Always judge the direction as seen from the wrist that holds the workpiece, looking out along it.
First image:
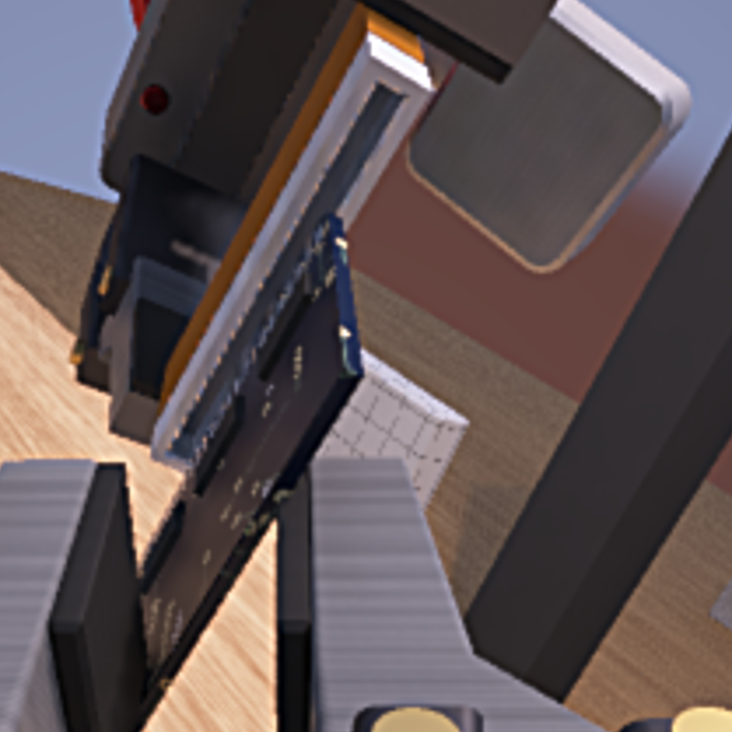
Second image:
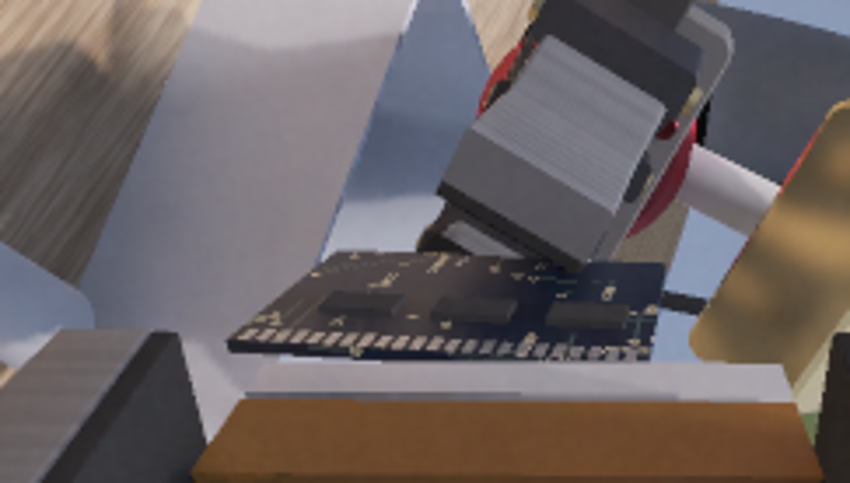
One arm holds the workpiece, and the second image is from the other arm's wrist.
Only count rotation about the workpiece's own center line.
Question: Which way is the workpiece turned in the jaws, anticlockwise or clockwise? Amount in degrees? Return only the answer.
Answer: 29° clockwise
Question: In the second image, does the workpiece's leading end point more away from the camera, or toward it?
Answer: Toward
